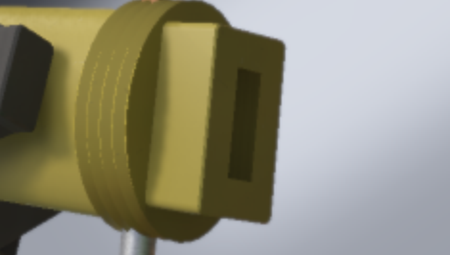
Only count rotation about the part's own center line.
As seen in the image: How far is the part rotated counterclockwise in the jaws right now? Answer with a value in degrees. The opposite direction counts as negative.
+15
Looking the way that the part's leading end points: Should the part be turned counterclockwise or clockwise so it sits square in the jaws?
counterclockwise
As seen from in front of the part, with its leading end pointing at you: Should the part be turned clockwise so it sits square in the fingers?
yes
